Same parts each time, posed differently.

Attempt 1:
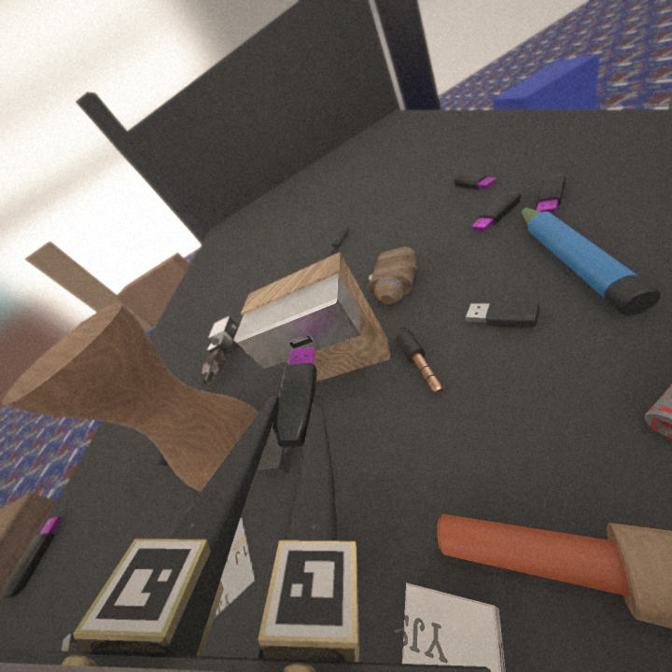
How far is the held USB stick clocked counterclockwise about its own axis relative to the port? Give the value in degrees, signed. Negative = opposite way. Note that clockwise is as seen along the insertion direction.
-17

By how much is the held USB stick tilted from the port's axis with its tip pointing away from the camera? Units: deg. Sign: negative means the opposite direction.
0

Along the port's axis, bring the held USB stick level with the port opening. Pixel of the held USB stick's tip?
[305, 341]

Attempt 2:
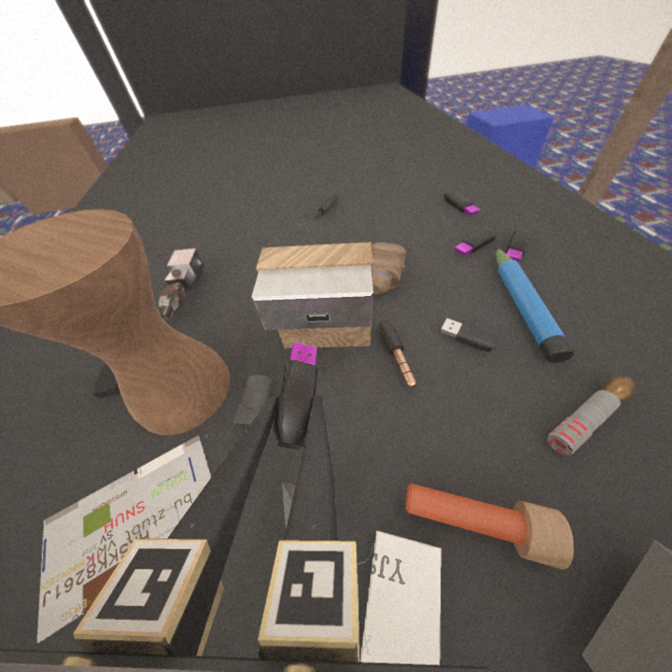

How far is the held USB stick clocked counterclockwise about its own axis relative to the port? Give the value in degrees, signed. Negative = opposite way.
-26

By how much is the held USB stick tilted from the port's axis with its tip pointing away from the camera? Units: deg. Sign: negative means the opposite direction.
1

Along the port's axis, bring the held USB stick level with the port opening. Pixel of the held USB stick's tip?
[307, 316]

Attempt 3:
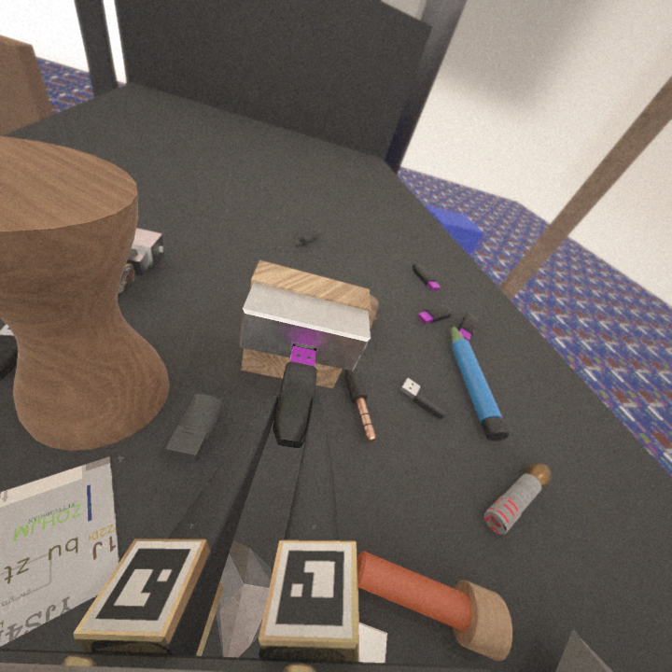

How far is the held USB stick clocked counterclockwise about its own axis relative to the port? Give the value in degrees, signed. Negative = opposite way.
0

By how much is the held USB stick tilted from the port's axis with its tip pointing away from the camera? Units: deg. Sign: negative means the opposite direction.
0

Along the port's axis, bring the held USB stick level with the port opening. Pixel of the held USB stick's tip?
[304, 349]
